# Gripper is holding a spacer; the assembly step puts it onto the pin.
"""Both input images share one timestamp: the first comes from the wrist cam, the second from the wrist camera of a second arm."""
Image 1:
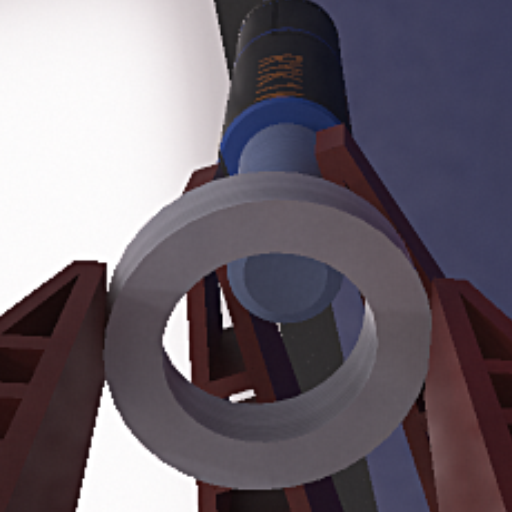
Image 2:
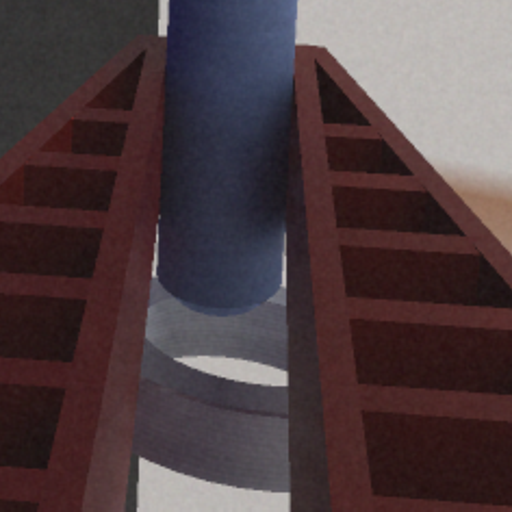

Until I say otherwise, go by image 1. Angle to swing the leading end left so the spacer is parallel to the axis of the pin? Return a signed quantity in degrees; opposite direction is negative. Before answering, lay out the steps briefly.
Leading end at [262, 314]
10 mm back along its center line: [273, 366]
If it were straight, that would be at [260, 354]
The difference has a component of 13.3 px right
At about 9.66 px/mm, that's 13.3 / 9.66 = 1.4 mm
Its rear end leans asin(1.4 / 10) = 8° that way, so its leading end points left
Answer: -8
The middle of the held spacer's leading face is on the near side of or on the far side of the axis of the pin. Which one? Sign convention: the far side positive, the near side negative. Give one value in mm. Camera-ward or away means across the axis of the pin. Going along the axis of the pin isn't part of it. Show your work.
Image 1: leading end at [262, 314], pin at [285, 274]
Image 2: leading end at [248, 336], pin at [218, 292]
Let g be the gap along the axis, d the offset away from image 1's camera, and s the offset to the right in image 1
s ≈ -2.4 mm
In image 1 it looks 4.3 mm out along the axis: 0.38 g + 0.92 d + 0.02 s = 4.3
In image 2 it looks 4.1 mm out along the axis: 0.87 g + 0.46 d + 0.17 s = 4.1
Solving: g = 3.4 mm, d = 3.3 mm
Answer: +3.3
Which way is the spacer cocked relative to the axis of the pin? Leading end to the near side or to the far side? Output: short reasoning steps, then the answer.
If it were straight, the spacer would be seen about 24° from end-on
It's seen about 32° from end-on
Its rear end leans 32 - 24 = 8° to the far side, so its leading end points to the near side
Answer: near side
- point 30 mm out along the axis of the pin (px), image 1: [283, 403]
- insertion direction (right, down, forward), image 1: [0.03, -0.16, 0.99]
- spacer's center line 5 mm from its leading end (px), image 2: [241, 384]
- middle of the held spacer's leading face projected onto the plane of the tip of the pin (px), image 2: [249, 306]
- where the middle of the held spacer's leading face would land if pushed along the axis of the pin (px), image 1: [263, 301]
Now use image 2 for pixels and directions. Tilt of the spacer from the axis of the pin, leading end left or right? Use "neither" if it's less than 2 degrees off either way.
right
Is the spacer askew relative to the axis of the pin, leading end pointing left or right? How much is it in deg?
right, 5 degrees
